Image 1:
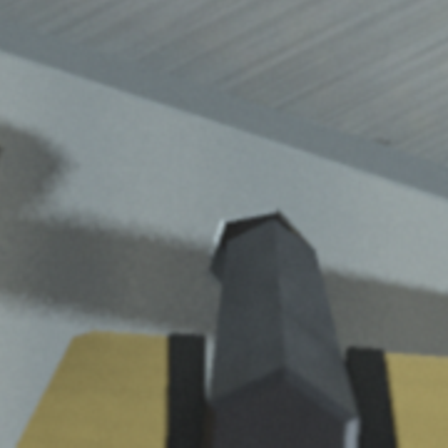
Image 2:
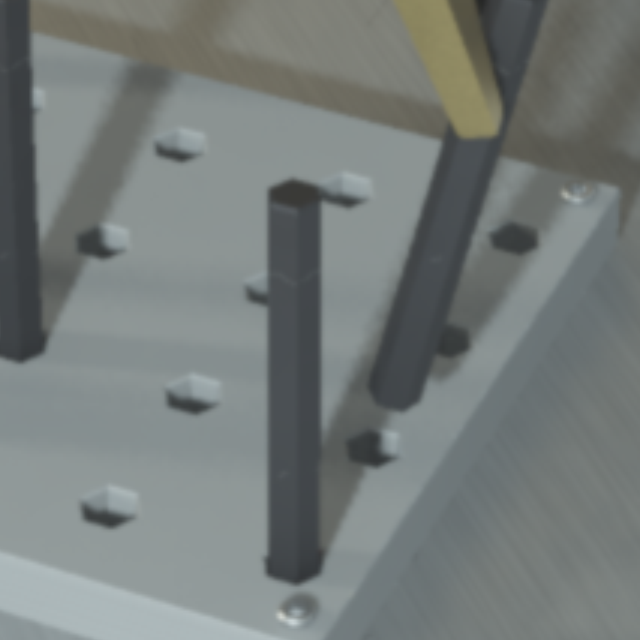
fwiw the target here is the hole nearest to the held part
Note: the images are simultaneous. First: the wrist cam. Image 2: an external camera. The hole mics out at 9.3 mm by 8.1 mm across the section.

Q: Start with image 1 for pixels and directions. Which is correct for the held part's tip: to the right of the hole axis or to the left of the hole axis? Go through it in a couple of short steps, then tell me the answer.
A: Tip at [269, 270], hole at [259, 261]
Gap along the axis ≈ 11.0 mm
Pushed straight in, it lands at [268, 228]
Its miss has a component of 9.4 px to the right
Scale that way ≈ 11.22 px/mm
Offset = 9.4 / 11.22 = 0.8 mm
Final answer: right
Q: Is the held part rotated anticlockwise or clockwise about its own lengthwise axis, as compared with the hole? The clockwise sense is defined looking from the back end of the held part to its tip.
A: anticlockwise
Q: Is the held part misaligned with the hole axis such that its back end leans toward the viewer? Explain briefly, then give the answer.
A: If it were straight, the held part would be seen about 19° from end-on
It's seen about 6° from end-on
Its back end leans 19 - 6 = 13° toward the viewer, so its tip points away from the viewer
Final answer: yes
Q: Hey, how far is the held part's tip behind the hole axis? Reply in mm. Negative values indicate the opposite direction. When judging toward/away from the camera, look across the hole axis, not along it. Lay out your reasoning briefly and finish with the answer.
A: Image 1: tip at [269, 270], hole at [259, 261]
Image 2: tip at [392, 396], hole at [372, 447]
Let g be the gap along the axis, d the offset away from image 1's camera, and s the offset to the right in image 1
s ≈ 0.8 mm
In image 1 it looks 0.7 mm out along the axis: 0.33 g + 0.95 d - 0.01 s = 0.7
In image 2 it looks 7.7 mm out along the axis: 0.76 g + 0.04 d - 0.64 s = 7.7
Solving: g = 11.0 mm, d = -3.1 mm
Final answer: -3.1
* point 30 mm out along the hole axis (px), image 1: [261, 394]
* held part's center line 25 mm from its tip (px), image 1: [271, 309]
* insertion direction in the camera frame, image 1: [0.02, -0.09, 1.00]
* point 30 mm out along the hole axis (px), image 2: [375, 293]
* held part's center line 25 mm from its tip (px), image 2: [432, 272]
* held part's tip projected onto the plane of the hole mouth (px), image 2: [391, 451]
